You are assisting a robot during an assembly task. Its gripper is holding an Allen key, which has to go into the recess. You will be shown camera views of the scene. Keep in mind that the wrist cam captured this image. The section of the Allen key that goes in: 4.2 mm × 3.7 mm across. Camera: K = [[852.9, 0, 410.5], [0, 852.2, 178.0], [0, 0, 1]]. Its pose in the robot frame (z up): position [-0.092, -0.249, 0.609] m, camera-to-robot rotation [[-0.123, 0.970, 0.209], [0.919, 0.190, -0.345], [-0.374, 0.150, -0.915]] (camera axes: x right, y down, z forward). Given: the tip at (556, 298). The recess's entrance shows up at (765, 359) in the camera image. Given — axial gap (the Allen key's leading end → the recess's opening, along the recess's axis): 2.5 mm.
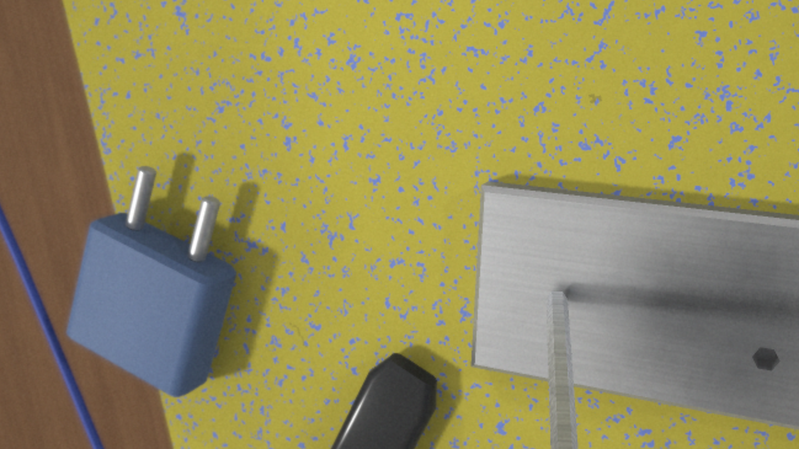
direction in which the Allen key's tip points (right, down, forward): [0.12, -0.45, 0.88]
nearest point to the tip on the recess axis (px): (766, 363)
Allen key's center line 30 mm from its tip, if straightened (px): (517, 348)

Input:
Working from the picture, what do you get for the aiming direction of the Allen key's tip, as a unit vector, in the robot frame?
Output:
[-0.27, -0.28, -0.92]

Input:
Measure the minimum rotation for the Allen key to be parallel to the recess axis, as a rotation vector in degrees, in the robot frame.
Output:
[16, -16, 0]

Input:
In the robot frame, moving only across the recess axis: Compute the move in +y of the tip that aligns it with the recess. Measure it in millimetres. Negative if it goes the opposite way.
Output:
39.7

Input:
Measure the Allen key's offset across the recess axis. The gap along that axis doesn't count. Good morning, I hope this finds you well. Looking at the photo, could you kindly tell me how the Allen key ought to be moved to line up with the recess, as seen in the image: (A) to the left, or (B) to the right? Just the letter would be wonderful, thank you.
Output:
B

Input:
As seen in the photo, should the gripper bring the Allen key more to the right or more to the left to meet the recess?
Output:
It should bring it more to the right.

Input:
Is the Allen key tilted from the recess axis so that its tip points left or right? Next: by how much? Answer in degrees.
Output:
left, 18°

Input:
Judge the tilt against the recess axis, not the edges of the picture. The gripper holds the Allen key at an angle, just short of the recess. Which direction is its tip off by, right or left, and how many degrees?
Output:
Left, 18 degrees

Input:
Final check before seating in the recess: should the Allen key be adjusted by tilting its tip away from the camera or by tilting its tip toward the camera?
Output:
It should be adjusted by tilting its tip 14° away from the camera.

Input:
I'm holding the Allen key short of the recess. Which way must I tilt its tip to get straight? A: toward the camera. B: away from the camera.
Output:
B
